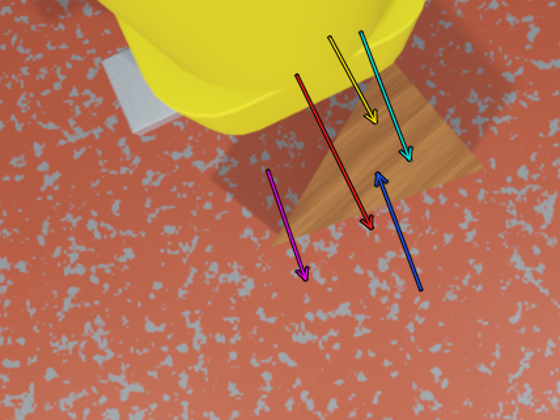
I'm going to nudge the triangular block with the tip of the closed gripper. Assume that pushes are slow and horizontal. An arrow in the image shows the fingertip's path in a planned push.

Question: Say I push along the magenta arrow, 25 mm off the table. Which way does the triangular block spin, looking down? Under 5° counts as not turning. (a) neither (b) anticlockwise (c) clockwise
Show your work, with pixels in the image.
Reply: The push goes from (267, 170) to (305, 279).
In the image, it goes mostly down.
The center of mass is at (377, 158).
The push's line passes left of the center of mass.
Pushing down, left of the center of mass, turns it counterclockwise.
Answer: b
